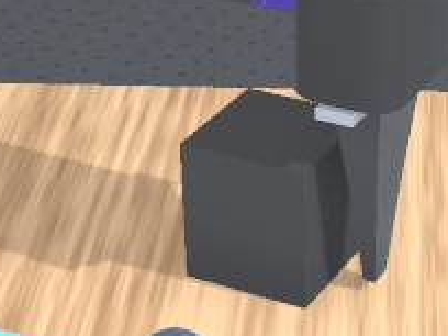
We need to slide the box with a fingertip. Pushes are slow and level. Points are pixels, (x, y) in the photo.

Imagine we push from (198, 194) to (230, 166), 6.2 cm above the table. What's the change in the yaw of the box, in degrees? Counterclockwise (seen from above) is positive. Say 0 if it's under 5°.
-9
